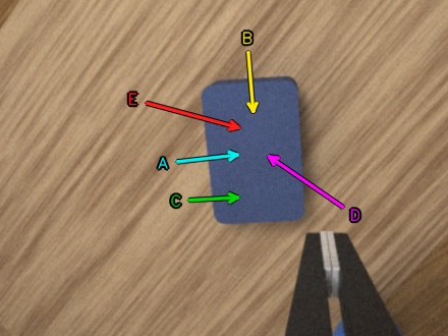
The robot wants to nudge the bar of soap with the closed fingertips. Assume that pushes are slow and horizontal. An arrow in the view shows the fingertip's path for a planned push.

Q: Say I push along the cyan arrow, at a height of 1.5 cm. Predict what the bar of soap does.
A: It slides along with almost no turn.

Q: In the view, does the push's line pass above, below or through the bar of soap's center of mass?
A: Through it

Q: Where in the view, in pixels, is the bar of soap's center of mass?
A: (256, 149)

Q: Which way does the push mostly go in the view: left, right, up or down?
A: right
